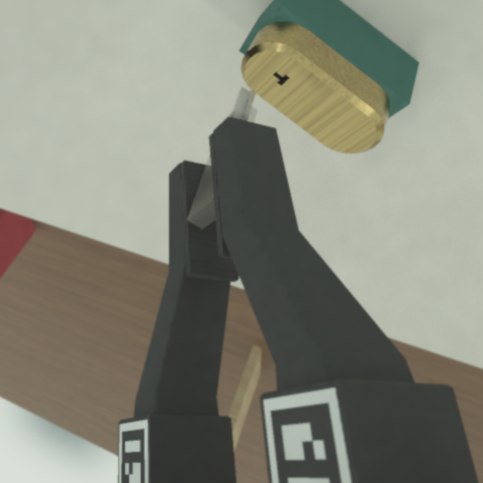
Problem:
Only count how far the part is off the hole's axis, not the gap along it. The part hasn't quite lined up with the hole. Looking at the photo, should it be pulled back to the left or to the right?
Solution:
It should be pulled back to the right.
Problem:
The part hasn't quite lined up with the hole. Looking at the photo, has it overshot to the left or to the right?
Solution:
It has overshot to the left.
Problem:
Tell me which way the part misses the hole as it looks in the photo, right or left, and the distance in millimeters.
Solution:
Left, 6.1 millimeters
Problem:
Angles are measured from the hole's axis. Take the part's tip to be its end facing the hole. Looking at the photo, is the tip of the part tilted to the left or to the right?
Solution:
To the left.
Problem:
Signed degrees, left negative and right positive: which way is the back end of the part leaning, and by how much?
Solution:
+7°
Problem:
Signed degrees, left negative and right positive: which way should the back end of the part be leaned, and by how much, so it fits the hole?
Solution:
-7°
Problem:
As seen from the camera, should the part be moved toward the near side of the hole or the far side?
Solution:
far
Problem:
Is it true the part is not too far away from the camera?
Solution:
Yes
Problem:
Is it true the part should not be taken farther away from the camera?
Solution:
No
